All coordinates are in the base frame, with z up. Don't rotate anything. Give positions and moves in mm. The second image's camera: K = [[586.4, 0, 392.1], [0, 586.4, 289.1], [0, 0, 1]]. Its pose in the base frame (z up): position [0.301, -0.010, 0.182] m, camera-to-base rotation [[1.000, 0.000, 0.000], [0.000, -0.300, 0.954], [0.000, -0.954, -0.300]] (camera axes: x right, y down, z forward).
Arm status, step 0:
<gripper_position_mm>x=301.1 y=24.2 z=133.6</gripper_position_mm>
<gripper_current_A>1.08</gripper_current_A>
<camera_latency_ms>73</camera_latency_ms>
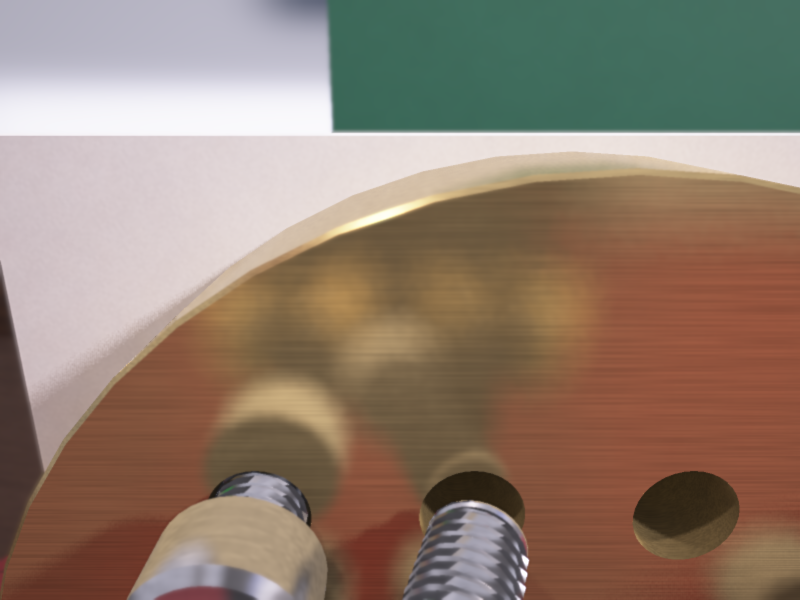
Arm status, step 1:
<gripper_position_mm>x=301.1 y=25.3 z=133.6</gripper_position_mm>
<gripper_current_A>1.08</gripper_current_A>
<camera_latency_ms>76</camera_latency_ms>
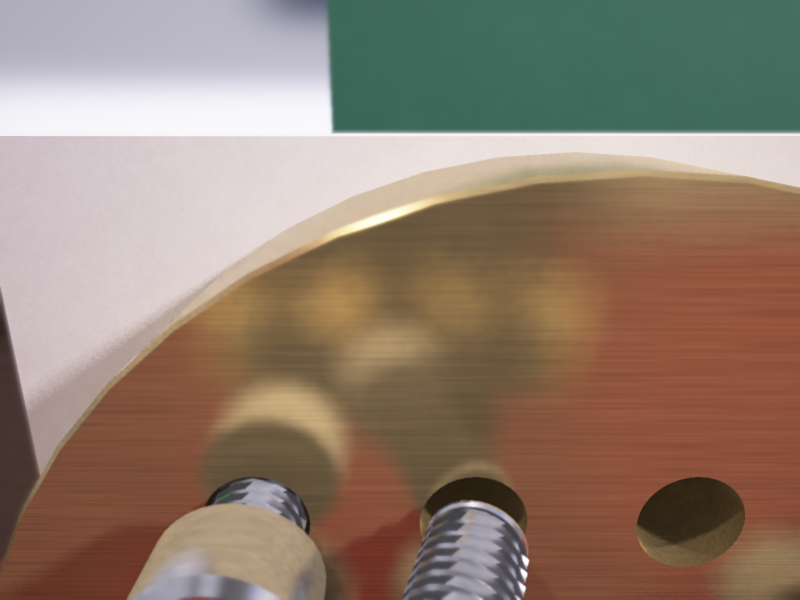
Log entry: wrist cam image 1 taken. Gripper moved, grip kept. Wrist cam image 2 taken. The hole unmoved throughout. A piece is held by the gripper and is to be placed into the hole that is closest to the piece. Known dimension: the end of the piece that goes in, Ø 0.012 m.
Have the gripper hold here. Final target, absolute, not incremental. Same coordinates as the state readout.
x=301.1 y=25.3 z=133.6

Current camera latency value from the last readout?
76 ms

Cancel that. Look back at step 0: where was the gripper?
x=301.1 y=24.2 z=133.6
